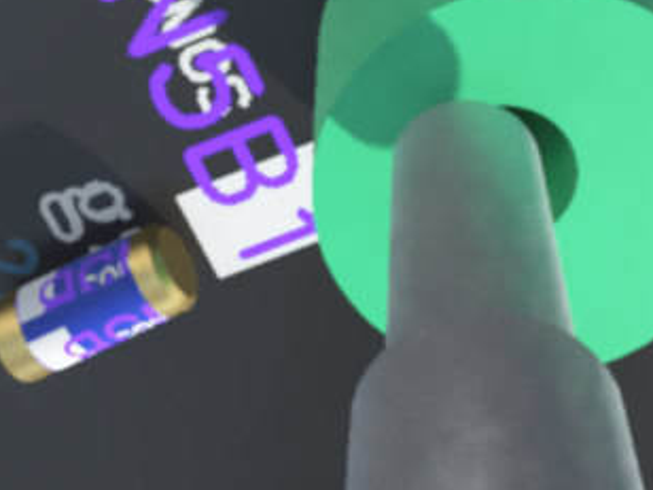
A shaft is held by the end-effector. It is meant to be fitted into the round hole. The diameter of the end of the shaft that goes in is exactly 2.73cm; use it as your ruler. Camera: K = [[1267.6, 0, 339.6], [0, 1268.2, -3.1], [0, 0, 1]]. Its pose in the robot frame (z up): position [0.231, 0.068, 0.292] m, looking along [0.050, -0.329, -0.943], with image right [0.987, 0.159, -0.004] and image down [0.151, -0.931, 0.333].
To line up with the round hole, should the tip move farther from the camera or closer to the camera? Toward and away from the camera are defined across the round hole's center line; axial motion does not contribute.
Farther
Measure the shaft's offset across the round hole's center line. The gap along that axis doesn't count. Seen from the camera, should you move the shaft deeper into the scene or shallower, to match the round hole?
Deeper
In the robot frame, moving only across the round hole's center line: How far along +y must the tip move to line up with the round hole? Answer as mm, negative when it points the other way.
-5.1
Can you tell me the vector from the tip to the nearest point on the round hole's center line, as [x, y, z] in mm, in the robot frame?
[8.5, -5.1, 0.0]
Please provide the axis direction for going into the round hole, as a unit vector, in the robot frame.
[0.00, 0.00, -1.00]
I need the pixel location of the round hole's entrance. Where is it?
[499, 176]
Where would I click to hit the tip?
[465, 167]
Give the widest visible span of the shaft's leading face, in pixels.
148 px
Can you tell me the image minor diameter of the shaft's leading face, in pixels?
131 px
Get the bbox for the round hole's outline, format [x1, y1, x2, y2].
[421, 105, 578, 245]
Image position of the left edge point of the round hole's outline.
[423, 192]
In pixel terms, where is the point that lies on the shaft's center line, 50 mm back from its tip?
[478, 326]
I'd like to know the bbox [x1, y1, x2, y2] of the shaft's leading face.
[391, 100, 539, 231]
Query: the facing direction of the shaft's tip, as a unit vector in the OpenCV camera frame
[0.05, -0.35, 0.94]
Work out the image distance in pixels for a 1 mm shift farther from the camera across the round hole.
4.6
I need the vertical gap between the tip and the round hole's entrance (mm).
8.5 mm
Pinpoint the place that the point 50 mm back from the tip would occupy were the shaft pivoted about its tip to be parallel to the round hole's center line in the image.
[495, 322]
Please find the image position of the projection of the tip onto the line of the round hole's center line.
[505, 198]
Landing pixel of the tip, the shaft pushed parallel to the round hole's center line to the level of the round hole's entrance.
[461, 146]
